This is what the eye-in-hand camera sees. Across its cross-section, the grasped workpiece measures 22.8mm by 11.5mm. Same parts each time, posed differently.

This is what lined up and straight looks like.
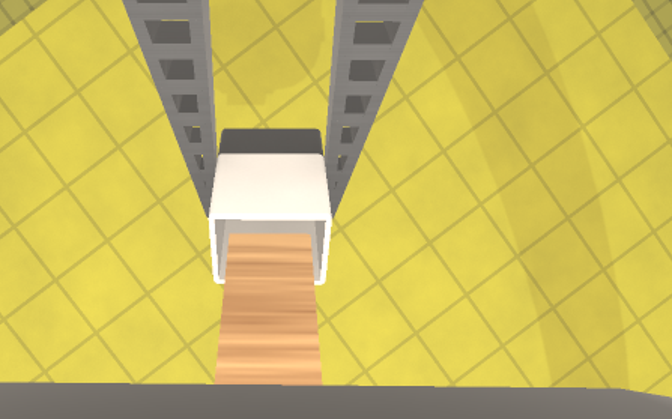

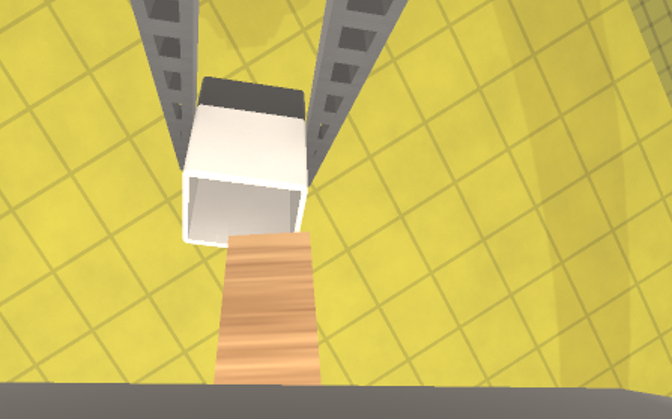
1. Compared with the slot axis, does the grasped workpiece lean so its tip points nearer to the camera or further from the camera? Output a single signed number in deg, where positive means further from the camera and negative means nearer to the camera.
5

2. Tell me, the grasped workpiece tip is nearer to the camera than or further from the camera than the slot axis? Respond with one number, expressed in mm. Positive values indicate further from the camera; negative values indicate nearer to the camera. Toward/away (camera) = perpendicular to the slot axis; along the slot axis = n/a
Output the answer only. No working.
6.7
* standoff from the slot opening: 6.1 mm

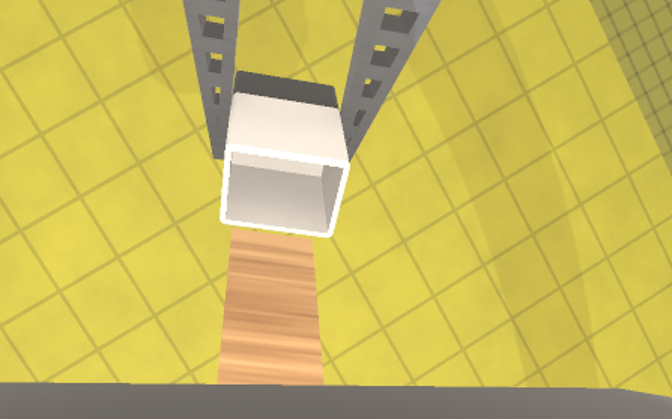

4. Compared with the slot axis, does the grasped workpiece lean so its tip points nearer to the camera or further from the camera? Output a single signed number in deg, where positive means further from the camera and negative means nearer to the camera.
0

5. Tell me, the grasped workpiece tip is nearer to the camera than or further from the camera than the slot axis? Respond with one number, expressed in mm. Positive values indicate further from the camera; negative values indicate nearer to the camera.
12.1
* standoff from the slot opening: 9.4 mm
